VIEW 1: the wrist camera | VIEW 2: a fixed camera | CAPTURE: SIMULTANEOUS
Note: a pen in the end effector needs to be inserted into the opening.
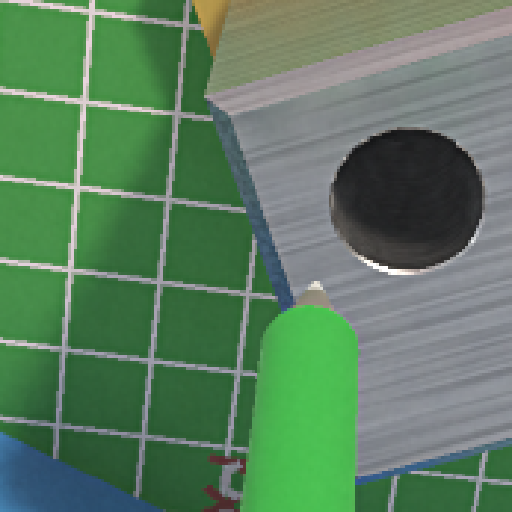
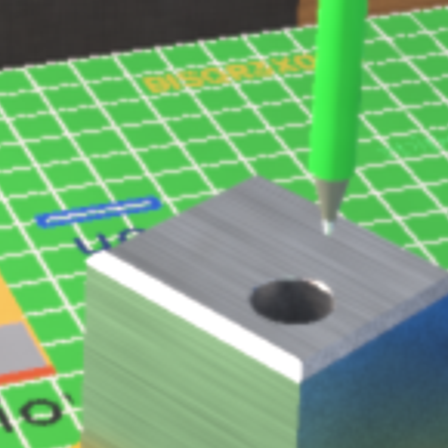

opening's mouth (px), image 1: [408, 202]
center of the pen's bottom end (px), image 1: [315, 285]
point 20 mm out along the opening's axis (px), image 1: [411, 294]
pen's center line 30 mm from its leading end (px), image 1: [300, 469]
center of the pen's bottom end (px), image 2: [328, 234]
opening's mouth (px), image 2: [292, 300]
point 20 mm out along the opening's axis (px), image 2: [299, 192]
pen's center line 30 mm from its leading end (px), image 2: [339, 65]
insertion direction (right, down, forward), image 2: [-0.05, 0.93, 0.35]
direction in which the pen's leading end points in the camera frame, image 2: [-0.05, 0.93, 0.35]
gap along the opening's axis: 16.3 mm
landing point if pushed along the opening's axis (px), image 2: [322, 322]
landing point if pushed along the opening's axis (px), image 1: [321, 211]

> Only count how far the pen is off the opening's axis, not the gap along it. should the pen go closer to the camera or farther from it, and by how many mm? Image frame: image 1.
closer to the camera, 1.1 mm

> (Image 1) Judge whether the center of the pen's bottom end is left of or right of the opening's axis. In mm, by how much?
left, 7.7 mm

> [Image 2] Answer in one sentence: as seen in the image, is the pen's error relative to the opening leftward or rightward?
Its error is rightward.

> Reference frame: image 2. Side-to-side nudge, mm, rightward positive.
-5.0 mm
